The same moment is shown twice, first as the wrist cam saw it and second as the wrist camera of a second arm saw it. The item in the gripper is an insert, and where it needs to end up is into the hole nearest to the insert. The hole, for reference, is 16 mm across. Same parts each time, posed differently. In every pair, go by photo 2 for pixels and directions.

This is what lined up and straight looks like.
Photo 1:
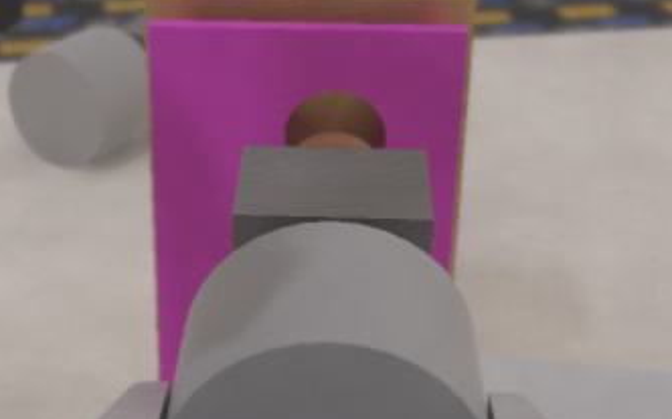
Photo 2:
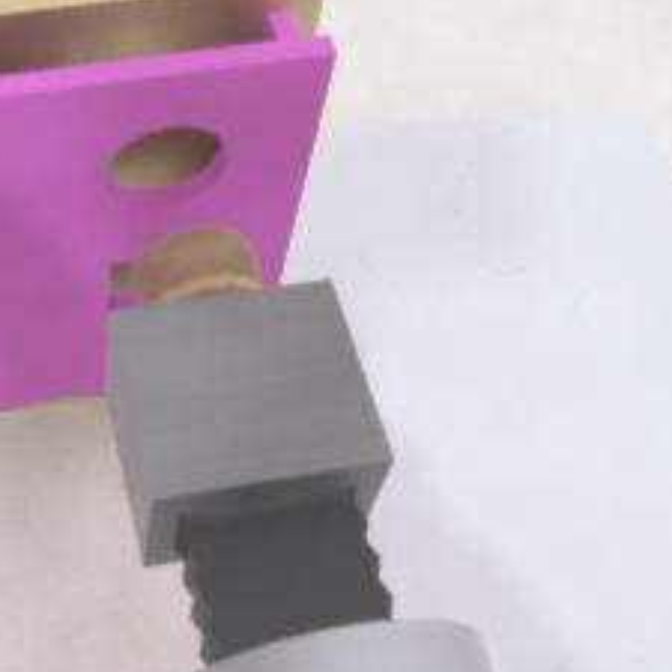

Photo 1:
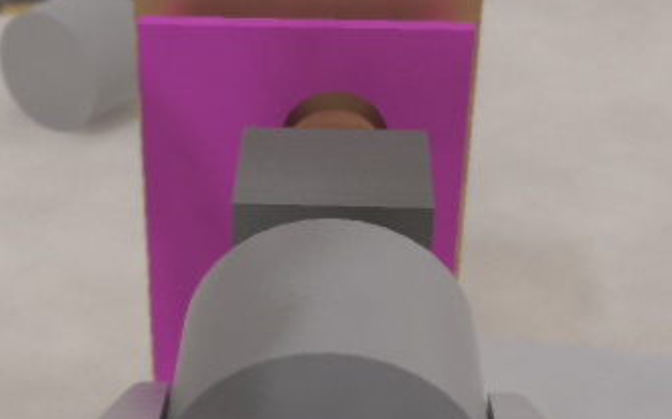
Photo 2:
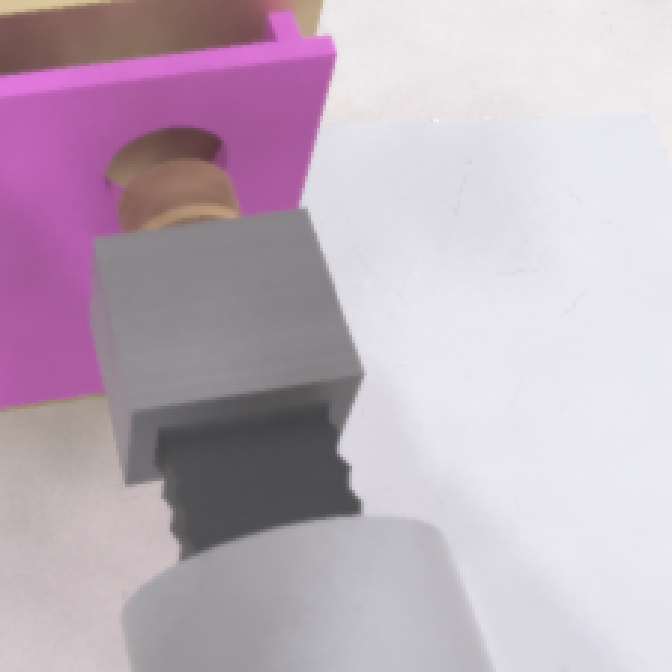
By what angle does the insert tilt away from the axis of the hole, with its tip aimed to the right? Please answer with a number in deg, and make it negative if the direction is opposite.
0
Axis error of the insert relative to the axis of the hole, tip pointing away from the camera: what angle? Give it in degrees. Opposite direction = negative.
0
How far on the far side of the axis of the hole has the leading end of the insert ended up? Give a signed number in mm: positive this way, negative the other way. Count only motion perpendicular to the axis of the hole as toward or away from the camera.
0
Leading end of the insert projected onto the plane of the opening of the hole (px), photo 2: (166, 169)
